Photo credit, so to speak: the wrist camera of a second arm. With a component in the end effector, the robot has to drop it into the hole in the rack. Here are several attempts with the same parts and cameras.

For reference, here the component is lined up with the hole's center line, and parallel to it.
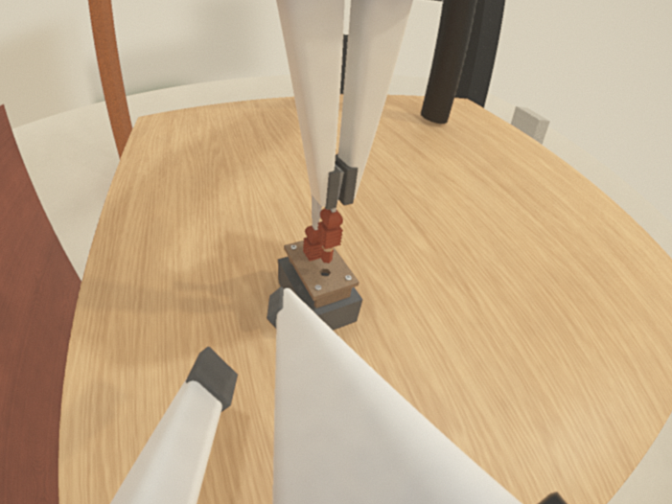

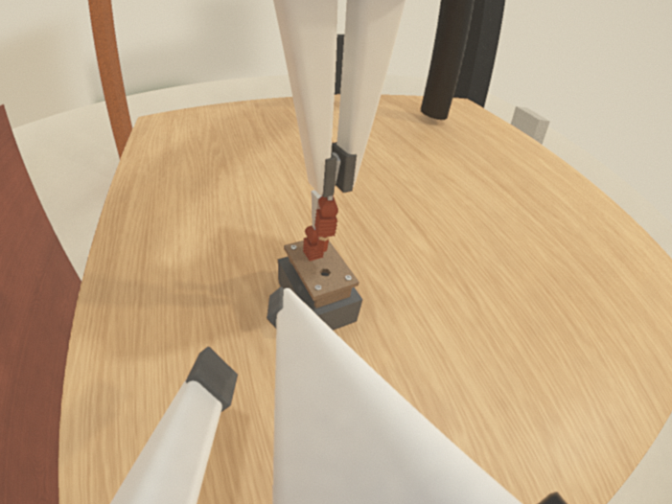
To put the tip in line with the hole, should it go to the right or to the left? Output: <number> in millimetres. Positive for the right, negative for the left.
4
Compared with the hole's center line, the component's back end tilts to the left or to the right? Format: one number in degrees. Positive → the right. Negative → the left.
2
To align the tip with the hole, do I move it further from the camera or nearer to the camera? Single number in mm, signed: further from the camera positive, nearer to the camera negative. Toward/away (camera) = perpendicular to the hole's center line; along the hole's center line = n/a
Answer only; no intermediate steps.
-4
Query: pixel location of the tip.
[321, 249]
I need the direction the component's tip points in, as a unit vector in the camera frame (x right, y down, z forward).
[-0.05, 0.73, 0.68]

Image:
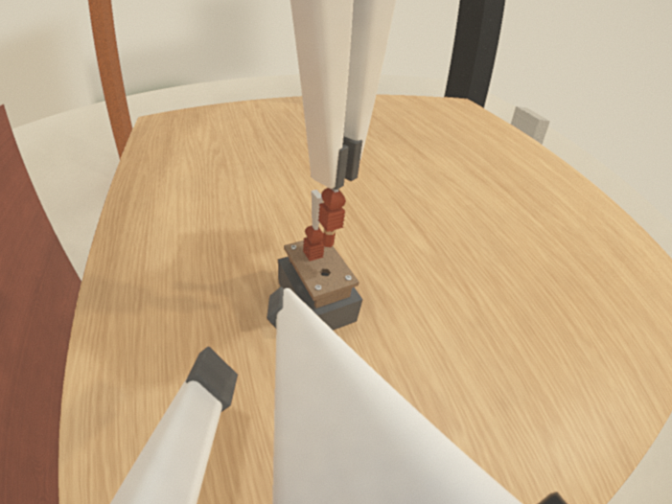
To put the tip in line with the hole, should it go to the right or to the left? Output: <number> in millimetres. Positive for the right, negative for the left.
0
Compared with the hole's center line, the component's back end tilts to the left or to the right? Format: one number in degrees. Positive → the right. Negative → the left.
0
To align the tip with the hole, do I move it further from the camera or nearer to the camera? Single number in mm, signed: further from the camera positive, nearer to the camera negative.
0
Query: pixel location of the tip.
[328, 244]
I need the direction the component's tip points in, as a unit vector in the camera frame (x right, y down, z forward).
[-0.01, 0.74, 0.68]

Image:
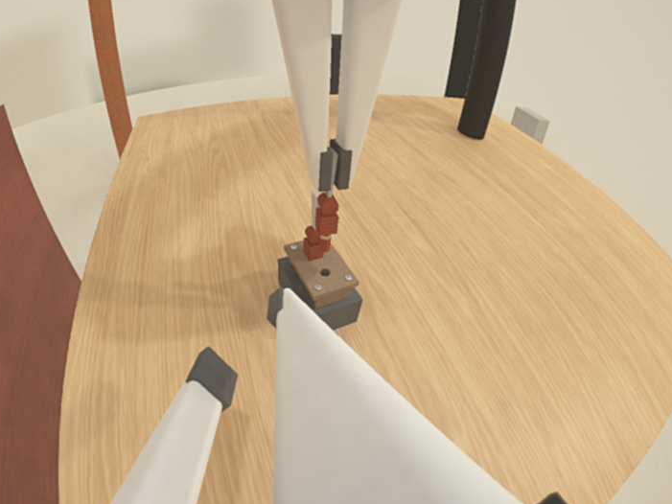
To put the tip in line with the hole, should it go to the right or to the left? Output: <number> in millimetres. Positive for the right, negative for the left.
2
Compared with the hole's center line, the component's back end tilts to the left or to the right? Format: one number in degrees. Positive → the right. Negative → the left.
-1
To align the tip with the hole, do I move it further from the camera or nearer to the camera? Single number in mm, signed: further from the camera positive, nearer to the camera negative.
-2
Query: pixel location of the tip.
[324, 249]
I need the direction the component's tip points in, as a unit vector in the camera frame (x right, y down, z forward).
[0.00, 0.77, 0.64]

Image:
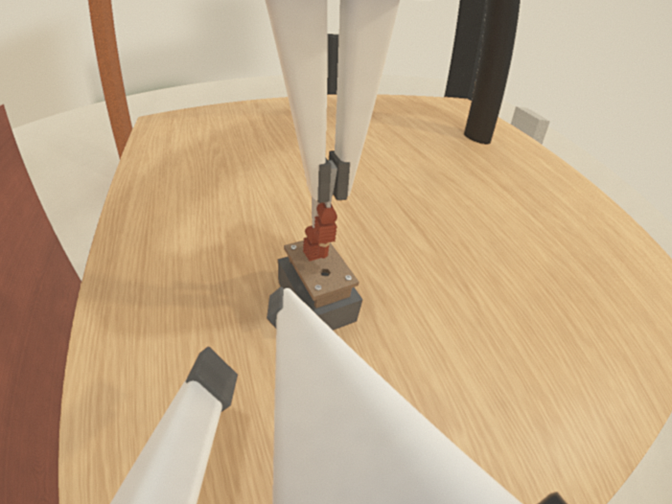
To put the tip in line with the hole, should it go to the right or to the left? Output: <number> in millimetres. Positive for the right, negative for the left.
3
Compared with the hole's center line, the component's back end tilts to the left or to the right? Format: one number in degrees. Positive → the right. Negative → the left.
0
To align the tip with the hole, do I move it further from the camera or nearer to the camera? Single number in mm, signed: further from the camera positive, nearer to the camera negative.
-4
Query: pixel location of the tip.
[322, 255]
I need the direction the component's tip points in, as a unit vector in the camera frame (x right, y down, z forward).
[-0.01, 0.74, 0.67]

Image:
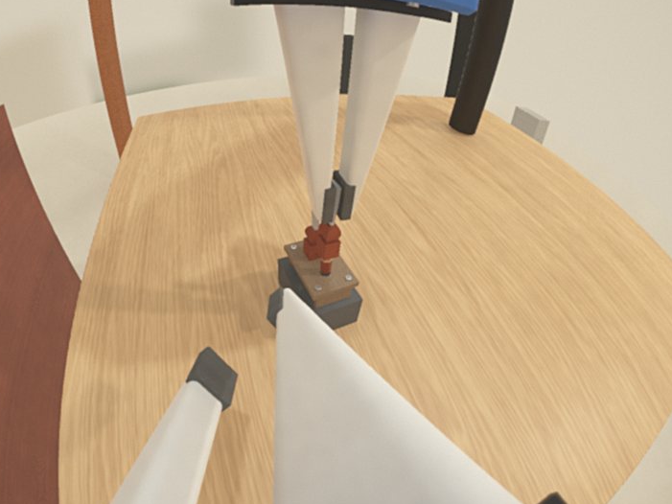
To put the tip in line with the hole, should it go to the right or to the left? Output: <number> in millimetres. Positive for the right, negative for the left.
0
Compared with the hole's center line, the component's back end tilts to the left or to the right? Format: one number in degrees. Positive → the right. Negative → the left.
0
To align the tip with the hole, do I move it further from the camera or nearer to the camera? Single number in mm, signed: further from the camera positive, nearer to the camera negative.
0
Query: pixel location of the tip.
[325, 270]
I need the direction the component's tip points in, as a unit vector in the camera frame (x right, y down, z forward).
[-0.01, 0.74, 0.67]

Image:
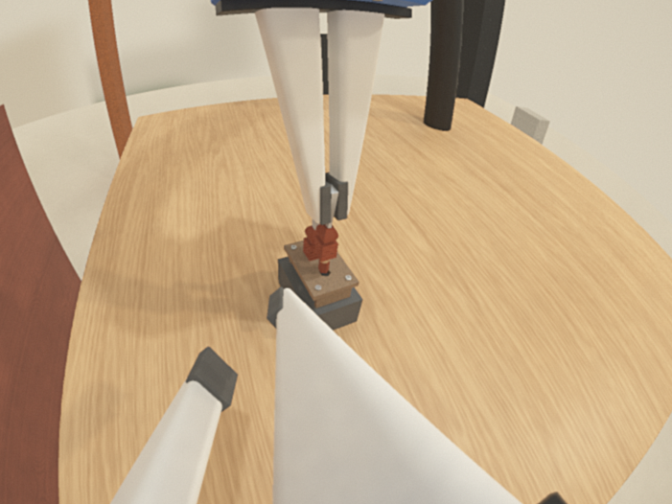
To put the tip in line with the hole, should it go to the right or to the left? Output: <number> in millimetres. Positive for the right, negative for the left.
1
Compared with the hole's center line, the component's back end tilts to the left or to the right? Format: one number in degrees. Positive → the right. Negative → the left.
0
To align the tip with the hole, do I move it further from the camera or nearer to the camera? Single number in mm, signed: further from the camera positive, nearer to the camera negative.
-2
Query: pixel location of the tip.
[323, 269]
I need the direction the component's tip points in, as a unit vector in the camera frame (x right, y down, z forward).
[0.00, 0.70, 0.71]

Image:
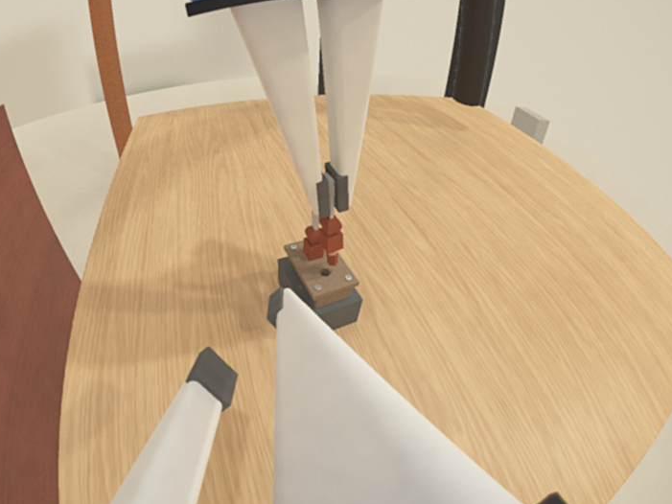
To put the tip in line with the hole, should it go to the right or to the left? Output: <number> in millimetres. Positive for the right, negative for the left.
-4
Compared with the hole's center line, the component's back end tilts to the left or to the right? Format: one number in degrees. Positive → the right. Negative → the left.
-7
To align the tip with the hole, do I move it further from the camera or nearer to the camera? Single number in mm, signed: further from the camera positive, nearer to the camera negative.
-2
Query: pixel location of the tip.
[332, 262]
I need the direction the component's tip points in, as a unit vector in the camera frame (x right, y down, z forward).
[0.12, 0.71, 0.70]
